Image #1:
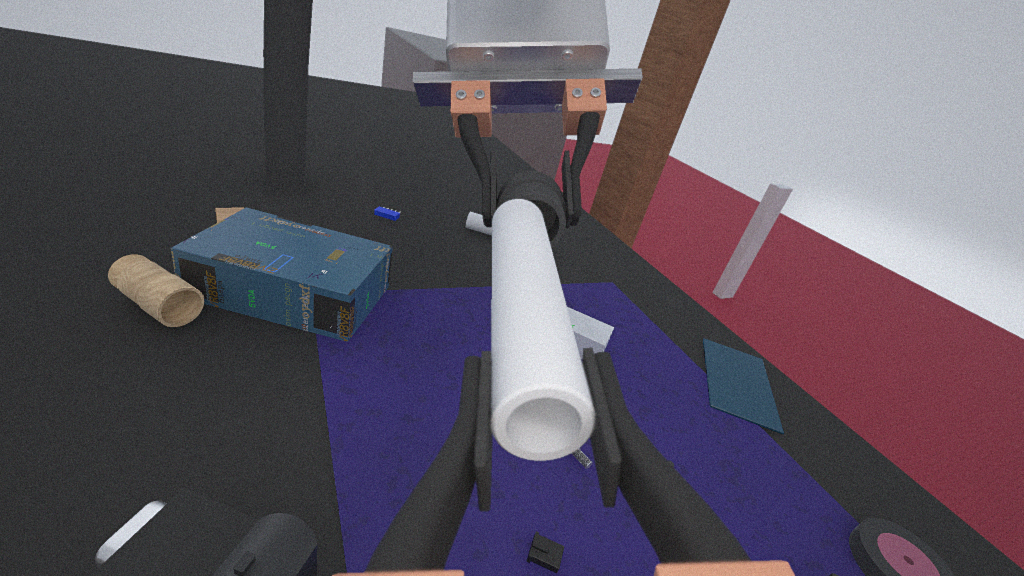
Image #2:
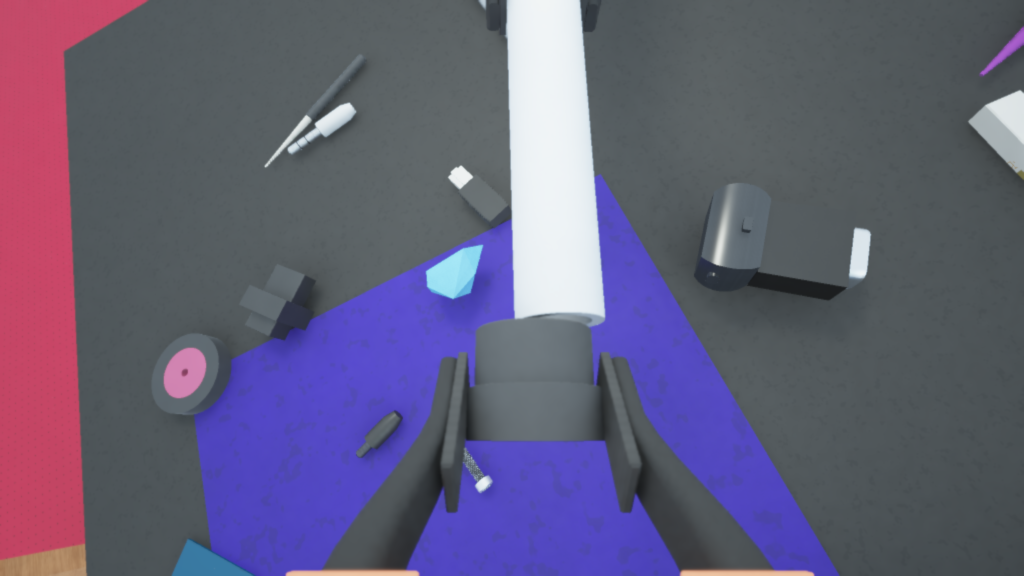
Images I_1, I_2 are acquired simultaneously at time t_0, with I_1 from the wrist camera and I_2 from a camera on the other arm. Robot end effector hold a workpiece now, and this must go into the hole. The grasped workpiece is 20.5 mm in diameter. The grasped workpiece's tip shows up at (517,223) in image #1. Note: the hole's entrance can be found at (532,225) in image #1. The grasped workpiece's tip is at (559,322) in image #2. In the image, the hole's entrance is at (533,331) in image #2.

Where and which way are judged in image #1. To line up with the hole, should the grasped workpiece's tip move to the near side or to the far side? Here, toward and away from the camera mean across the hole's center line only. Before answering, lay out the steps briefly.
Image #1: tip at (517,223), hole at (532,225)
Image #2: tip at (559,322), hole at (533,331)
Let g be the gap along the axis, d the offset away from image #1's camera, and s the offset to the right in image #1
s ≈ -5.9 mm
In image #1 it looks -1.3 mm out along the axis: 0.4 g + 0.92 d + 0.04 s = -1.3
In image #2 it looks 2.0 mm out along the axis: 0.98 g - 0.21 d + 0.03 s = 2.0
Solving: g = 1.8 mm, d = -1.9 mm
Answer: far side

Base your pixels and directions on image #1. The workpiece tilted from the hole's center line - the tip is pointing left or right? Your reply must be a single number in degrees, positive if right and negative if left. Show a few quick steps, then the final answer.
Tip at (517,223)
50 mm back along its center line: (525,284)
If it were straight, that would be at (522,289)
The difference has a component of 4.2 px right
At about 3.31 px/mm, that's 4.2 / 3.31 = 1.3 mm
Its rear end leans asin(1.3 / 50) = 1° that way, so its tip points left
Answer: -1

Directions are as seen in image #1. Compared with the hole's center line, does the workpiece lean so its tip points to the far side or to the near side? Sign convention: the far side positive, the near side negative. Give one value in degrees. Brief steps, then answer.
If it were straight, the workpiece would be seen about 23° from end-on
It's seen about 22° from end-on
Its rear end leans 23 - 22 = 1° to the near side, so its tip points to the far side
Answer: 1

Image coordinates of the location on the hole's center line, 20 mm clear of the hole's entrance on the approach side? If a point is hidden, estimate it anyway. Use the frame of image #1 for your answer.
(535,246)

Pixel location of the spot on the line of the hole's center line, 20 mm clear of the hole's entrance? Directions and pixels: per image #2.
(532,250)

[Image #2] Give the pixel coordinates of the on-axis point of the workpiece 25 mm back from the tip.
(554,221)

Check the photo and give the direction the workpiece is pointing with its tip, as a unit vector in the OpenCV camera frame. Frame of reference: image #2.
[0.02, 0.96, -0.28]

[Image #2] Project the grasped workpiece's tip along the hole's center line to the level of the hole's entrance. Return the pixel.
(559,329)

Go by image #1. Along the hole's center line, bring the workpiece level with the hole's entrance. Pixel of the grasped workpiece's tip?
(517,222)
